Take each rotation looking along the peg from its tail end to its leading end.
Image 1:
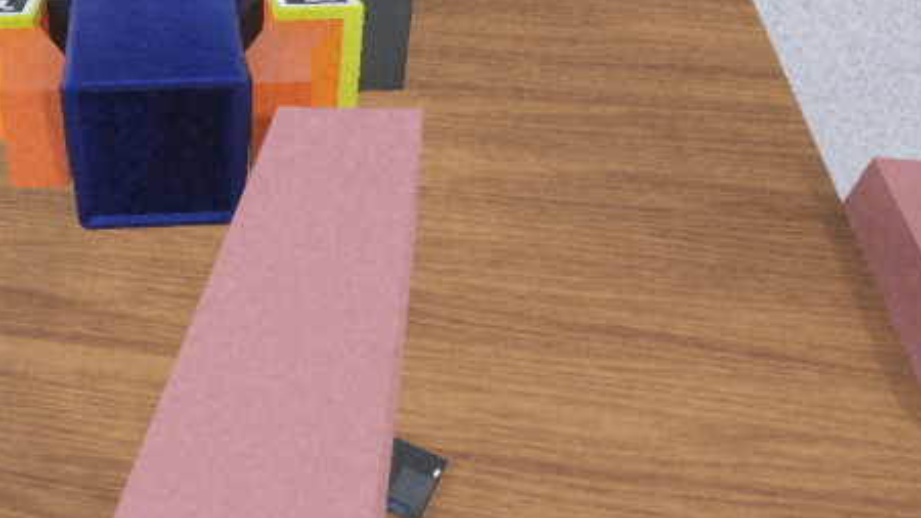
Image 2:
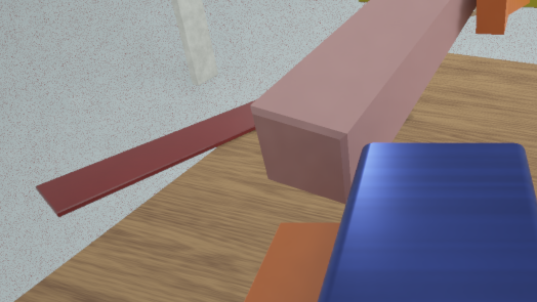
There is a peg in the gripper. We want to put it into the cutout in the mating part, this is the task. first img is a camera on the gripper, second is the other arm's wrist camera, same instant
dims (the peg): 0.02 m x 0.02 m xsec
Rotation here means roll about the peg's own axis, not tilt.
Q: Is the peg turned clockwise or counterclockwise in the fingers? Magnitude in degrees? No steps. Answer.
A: counterclockwise, 5 degrees
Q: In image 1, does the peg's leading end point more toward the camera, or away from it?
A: away
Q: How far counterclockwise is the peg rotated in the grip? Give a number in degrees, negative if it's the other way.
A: 5
